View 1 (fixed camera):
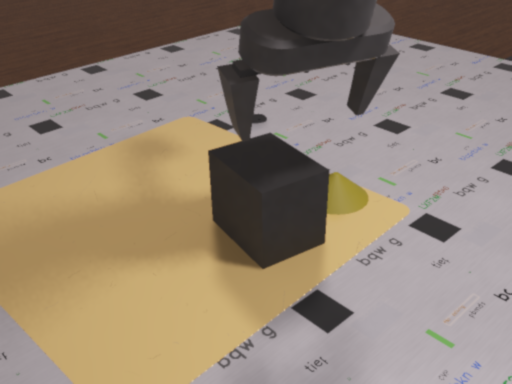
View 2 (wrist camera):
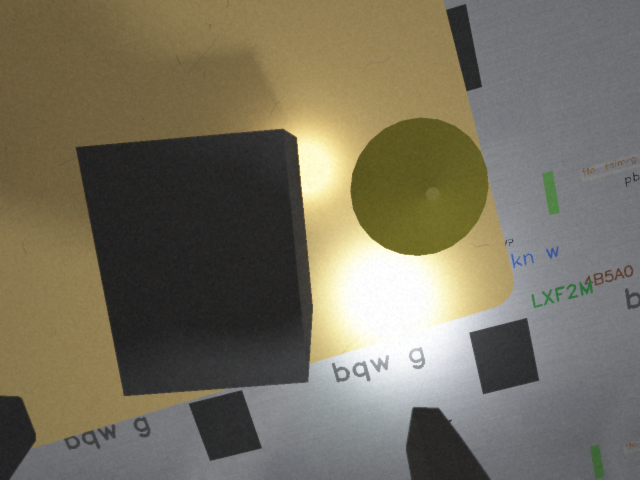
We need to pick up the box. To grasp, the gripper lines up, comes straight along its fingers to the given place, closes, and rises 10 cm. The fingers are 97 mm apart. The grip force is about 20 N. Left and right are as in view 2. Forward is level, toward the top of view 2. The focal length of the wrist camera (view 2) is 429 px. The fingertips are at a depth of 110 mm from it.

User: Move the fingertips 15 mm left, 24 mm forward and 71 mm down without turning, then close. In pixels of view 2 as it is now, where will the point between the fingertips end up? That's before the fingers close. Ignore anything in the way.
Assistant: (220, 260)

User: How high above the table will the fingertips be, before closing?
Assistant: 47 mm

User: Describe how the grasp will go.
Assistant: It's held firmly, and lifts cleanly.

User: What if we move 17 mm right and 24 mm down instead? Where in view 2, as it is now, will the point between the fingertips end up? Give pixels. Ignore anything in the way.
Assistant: (292, 373)

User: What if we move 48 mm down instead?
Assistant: (250, 341)

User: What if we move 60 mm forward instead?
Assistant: (206, 184)

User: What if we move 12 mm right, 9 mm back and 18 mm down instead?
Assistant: (275, 411)
